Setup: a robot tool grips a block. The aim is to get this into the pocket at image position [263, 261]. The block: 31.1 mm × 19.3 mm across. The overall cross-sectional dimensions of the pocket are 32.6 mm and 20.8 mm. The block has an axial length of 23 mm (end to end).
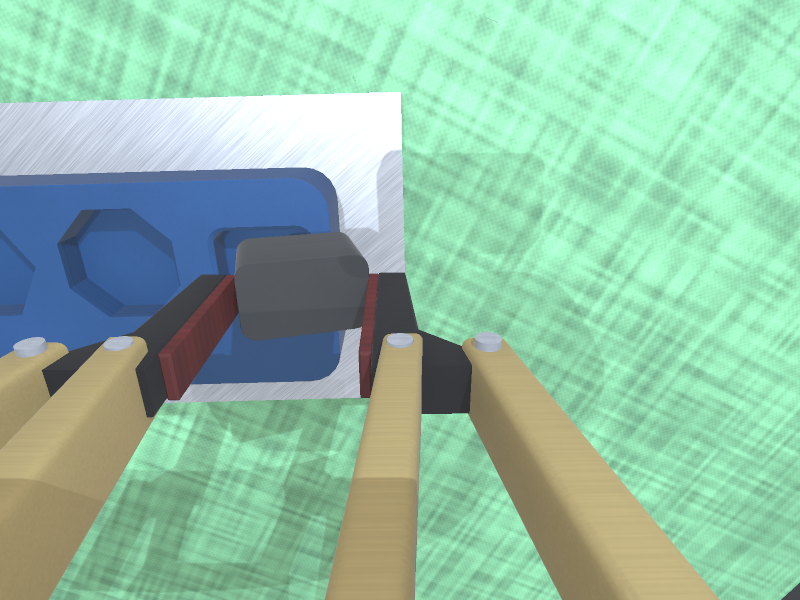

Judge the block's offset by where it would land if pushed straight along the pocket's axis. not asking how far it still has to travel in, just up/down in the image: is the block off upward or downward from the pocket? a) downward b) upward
b
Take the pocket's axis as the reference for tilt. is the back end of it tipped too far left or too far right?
right
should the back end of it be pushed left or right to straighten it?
left
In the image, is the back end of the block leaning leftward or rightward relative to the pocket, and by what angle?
Rightward, 15°
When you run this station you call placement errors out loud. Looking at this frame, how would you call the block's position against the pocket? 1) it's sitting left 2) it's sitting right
2
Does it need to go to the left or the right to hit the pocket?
left
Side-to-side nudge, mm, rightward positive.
-17.2 mm
